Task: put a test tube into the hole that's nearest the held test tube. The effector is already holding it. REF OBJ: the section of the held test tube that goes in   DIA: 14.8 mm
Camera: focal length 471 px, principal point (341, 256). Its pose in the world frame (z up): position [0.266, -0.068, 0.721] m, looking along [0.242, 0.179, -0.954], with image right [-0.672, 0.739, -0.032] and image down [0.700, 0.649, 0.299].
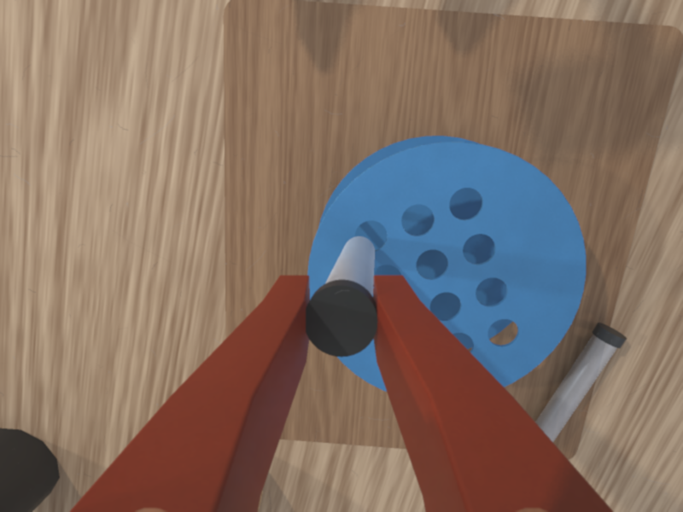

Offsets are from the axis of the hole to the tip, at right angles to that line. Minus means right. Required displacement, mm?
-6.1 mm

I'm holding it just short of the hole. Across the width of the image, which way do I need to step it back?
To the right.

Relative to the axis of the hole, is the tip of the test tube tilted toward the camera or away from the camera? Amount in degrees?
Away, 8.4 degrees

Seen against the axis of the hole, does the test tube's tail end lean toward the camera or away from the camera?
Toward

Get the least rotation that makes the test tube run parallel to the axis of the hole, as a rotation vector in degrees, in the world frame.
[-8, 4, 0]

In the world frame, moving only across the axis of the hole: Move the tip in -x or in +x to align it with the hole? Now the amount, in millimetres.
-x, 7.4 mm

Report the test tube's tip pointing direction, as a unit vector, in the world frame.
[0.08, 0.13, -0.99]

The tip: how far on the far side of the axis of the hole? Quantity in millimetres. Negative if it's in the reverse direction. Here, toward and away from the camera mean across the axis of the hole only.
4.3

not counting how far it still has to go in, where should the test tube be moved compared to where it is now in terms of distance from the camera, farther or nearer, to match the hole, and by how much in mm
nearer, 4.3 mm

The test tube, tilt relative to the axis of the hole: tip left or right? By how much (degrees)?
Right, 2.0 degrees

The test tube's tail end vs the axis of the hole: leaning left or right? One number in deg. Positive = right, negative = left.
-2.0

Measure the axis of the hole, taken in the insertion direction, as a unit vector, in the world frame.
[0.00, 0.00, -1.00]
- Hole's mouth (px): (371, 236)
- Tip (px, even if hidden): (359, 251)
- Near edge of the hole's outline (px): (370, 220)
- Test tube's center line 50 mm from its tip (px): (353, 271)
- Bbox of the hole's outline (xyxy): [354, 220, 387, 251]
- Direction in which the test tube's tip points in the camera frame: [0.08, -0.16, 0.98]
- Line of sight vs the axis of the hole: 15.1 degrees
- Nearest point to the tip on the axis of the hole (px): (371, 242)
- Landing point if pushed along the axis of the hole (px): (359, 245)
